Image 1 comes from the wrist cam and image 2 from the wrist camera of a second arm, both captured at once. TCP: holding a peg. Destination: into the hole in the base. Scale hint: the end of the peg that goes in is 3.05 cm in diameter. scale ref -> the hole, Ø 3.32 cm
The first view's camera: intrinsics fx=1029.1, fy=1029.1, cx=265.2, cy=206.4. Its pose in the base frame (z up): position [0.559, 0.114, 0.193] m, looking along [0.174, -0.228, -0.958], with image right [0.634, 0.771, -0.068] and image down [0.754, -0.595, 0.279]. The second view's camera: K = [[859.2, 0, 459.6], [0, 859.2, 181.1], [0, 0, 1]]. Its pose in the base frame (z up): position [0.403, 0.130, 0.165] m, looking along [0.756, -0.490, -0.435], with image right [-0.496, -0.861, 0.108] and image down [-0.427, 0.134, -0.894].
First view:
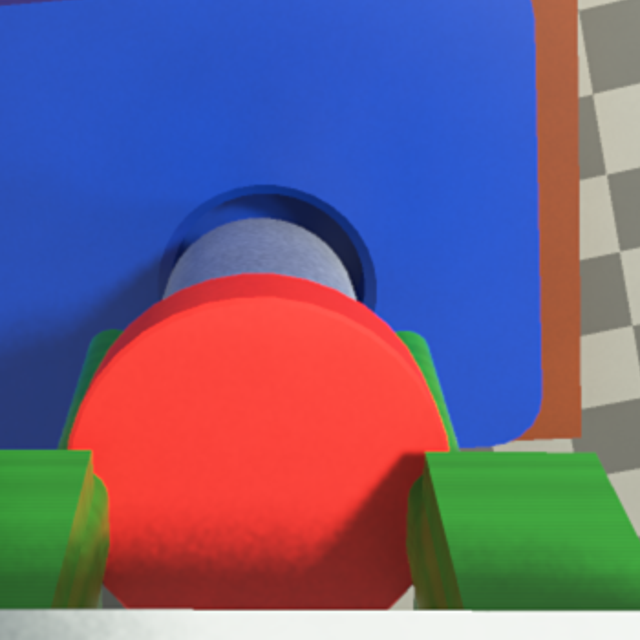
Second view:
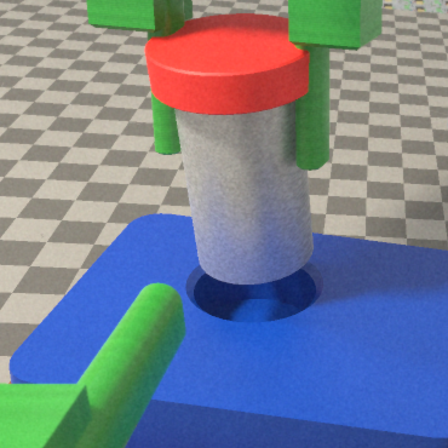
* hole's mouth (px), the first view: (266, 290)
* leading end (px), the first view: (259, 312)
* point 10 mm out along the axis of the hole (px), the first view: (262, 313)
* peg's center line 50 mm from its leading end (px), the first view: (258, 443)
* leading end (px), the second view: (256, 250)
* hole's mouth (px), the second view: (255, 283)
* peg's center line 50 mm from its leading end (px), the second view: (236, 80)
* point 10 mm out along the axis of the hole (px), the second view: (256, 252)
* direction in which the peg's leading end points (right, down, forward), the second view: [-0.02, 0.86, 0.50]
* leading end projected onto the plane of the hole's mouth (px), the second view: (256, 284)
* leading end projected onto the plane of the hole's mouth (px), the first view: (264, 287)

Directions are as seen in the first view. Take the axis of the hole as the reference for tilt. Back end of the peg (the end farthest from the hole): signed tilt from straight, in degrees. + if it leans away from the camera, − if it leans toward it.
-6°

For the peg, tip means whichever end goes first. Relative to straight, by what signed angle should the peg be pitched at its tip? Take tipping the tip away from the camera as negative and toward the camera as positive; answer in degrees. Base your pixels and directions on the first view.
+6°

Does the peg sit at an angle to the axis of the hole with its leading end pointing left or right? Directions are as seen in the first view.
left

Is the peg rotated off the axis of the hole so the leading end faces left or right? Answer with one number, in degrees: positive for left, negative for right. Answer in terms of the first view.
3
